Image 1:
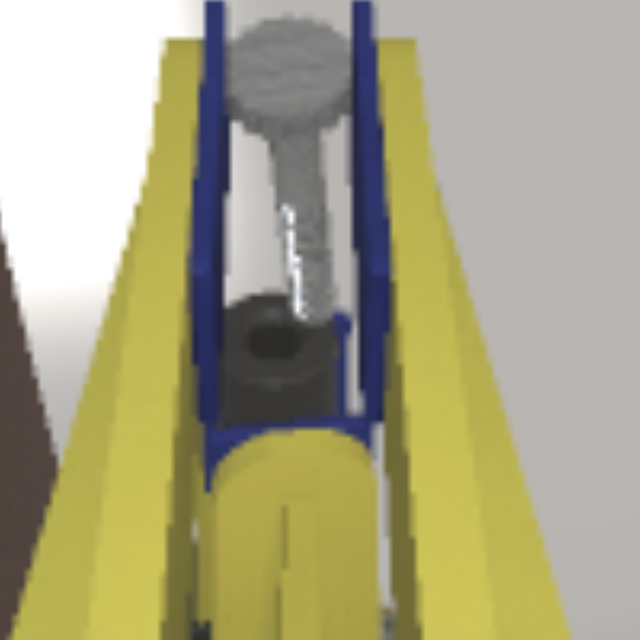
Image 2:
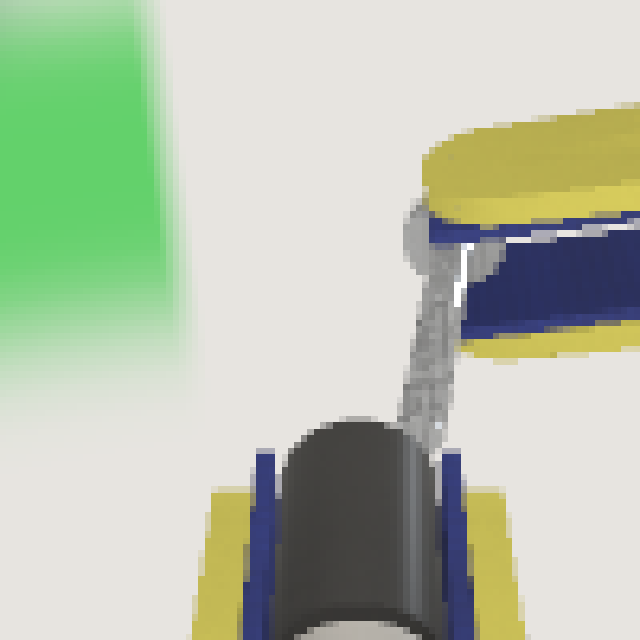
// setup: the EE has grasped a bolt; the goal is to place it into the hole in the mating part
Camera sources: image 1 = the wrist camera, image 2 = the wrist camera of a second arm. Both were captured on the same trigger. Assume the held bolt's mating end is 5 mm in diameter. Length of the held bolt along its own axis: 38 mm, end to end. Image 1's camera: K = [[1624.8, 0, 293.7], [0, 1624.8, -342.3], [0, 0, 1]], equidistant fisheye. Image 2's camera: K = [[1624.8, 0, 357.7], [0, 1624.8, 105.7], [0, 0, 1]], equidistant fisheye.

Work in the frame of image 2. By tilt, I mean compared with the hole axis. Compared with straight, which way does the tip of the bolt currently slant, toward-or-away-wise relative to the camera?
Away from the camera

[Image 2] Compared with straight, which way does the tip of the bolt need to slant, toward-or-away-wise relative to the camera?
Toward the camera
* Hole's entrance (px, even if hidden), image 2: (358, 479)
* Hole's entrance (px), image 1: (273, 335)
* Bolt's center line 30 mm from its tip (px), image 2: (449, 268)
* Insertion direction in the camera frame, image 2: [0.00, 0.41, -0.91]
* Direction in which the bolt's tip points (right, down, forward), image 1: [0.07, 0.83, 0.55]
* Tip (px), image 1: (312, 306)
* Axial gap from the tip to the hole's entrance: 10.8 mm
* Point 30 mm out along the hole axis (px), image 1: (270, 135)
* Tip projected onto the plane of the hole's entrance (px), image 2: (422, 507)
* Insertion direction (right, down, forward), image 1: [0.00, 0.91, 0.42]
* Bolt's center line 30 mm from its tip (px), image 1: (293, 123)
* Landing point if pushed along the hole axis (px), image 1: (311, 372)
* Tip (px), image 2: (418, 439)

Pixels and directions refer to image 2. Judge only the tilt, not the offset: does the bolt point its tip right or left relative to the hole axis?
Left

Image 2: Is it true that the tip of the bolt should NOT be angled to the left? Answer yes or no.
yes

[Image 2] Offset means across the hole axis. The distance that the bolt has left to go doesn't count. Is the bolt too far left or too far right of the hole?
right

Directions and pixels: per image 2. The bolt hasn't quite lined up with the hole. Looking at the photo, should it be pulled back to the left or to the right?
It should be pulled back to the left.

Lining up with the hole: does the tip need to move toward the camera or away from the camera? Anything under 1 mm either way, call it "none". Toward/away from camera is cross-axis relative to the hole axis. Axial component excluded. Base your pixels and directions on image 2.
Toward

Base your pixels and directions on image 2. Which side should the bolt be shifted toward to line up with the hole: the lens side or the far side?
the lens side
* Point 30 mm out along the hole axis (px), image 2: (358, 310)

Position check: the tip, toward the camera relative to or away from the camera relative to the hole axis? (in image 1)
Toward

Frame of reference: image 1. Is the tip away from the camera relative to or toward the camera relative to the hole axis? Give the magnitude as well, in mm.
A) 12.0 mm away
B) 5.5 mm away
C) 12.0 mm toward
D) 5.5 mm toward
D
